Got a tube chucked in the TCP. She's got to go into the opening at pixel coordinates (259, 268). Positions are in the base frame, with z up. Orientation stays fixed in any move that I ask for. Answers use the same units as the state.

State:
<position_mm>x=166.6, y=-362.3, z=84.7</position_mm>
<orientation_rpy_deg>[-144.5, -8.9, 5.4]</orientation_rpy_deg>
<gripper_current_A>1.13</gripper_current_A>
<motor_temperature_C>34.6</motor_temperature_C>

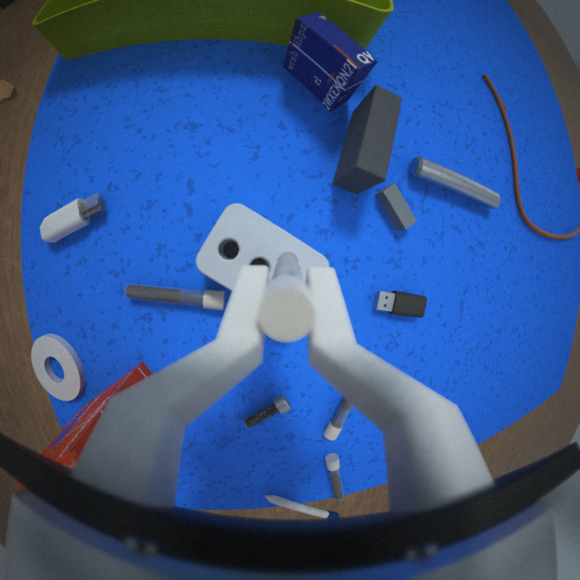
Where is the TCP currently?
x=166.6, y=-362.3, z=84.7
